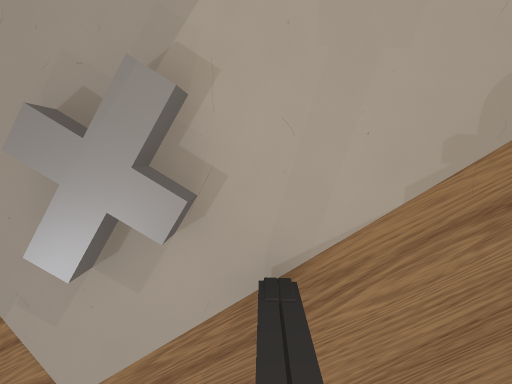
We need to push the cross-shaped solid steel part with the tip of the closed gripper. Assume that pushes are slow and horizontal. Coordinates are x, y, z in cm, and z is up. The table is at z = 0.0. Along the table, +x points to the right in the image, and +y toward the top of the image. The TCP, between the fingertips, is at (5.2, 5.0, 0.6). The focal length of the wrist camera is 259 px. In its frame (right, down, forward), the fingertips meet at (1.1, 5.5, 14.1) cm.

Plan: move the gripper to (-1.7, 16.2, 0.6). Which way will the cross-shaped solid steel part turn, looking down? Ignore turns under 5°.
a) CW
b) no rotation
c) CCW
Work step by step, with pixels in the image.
The push goes from (276, 293) to (137, 77).
In the image, it goes mostly up.
The center of mass is at (107, 174).
The push's line passes right of the center of mass.
Pushing up, right of the center of mass, turns it counterclockwise.
Answer: c
